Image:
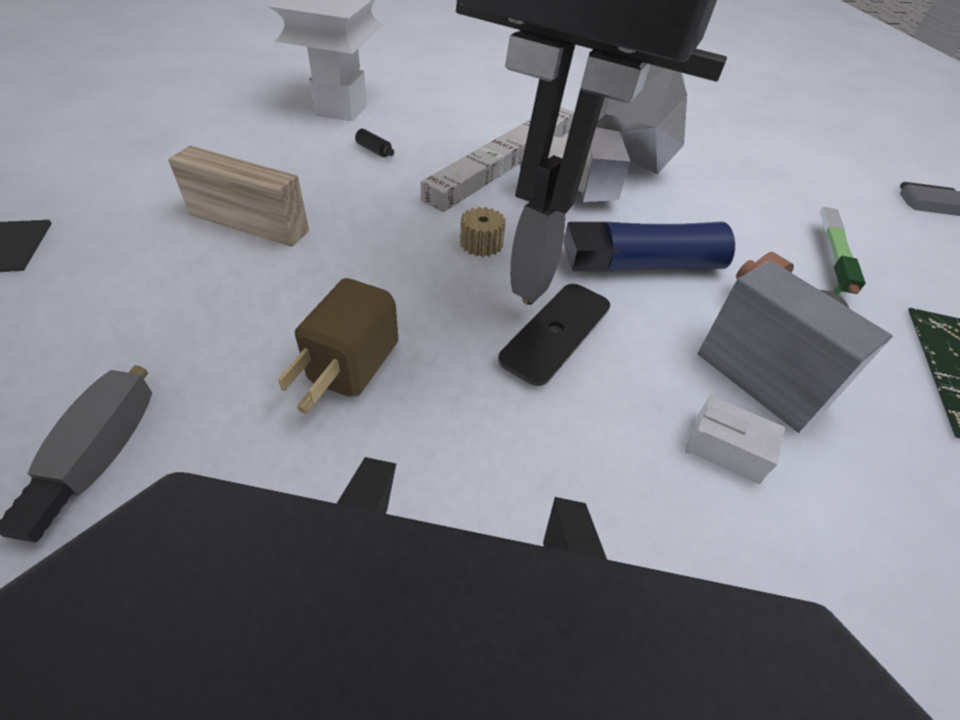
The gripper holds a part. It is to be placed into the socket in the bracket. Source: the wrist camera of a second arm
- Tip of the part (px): (528, 300)
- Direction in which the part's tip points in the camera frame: [-0.06, 0.67, 0.74]
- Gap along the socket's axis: 4.4 mm
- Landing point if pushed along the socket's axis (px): (527, 307)
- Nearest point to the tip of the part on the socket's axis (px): (557, 319)
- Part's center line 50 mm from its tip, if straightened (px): (544, 206)

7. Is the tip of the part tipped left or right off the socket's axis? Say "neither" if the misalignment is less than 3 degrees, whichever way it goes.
neither

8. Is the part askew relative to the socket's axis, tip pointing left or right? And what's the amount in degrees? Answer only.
0 degrees

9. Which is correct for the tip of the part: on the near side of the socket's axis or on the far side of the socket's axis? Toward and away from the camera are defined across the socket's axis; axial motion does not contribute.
Far side

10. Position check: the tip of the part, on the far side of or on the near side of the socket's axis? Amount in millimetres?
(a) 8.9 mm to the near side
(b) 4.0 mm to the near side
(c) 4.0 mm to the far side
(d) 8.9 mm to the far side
d

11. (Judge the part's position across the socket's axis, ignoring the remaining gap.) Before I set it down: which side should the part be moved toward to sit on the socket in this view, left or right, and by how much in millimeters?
Right, 14.9 millimeters

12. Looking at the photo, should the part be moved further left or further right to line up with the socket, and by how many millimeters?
Further right, 14.9 mm
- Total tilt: 0 degrees
